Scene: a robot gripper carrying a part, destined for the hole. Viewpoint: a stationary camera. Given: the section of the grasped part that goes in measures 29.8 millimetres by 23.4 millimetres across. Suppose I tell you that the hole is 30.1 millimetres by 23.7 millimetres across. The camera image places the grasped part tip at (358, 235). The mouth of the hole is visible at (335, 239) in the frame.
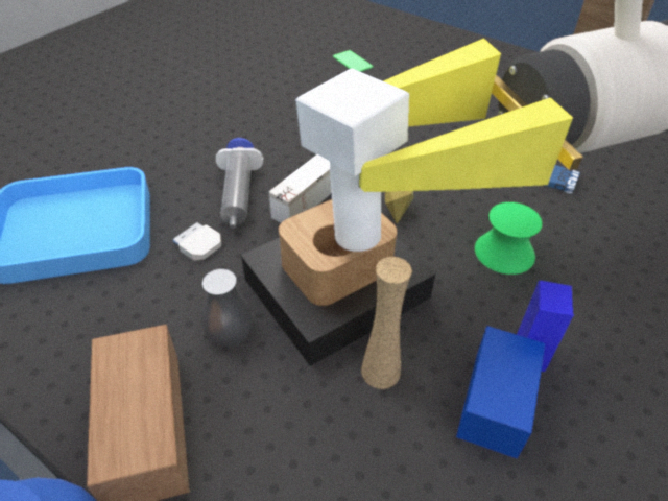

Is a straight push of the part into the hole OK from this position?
No. Tilt the part's back end 4° to the right, pivoting on its tip. Roll it 10° clockwise, as seen from its back end. Move the part 15.0 mm to the left and 5.8 mm further from the camera. Then guide it straight in.
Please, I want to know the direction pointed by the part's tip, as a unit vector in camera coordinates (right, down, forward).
[0.06, 0.70, 0.71]
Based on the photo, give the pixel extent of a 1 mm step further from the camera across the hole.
1.1
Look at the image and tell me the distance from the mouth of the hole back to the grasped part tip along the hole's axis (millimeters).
10.2
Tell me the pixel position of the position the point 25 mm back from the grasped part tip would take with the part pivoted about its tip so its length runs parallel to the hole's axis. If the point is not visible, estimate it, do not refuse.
(359, 206)
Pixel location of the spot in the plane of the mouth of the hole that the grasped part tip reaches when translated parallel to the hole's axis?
(357, 246)
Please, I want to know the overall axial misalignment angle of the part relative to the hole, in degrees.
4
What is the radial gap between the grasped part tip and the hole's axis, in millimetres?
16.1
